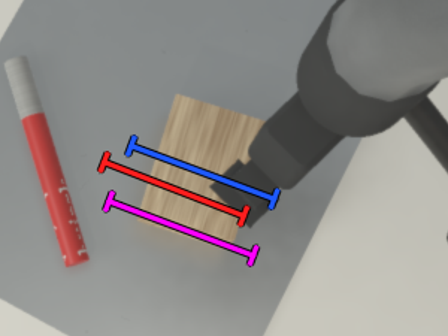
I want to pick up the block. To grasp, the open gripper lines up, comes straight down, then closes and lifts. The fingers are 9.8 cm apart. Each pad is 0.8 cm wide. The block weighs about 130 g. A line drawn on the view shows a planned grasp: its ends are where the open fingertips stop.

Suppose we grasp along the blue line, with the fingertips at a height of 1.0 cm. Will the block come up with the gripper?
Yes
